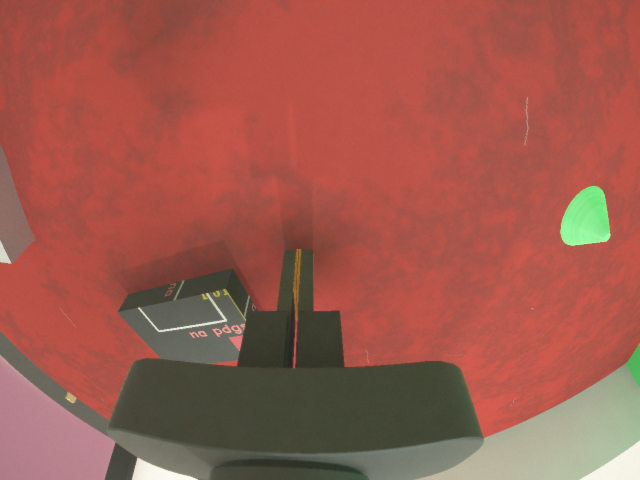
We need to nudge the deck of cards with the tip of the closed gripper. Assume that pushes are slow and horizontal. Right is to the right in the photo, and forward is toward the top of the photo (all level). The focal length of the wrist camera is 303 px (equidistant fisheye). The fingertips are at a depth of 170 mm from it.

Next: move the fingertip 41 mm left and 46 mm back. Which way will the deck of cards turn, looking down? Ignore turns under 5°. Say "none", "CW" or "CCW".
CW

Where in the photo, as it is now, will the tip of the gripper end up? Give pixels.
(241, 316)
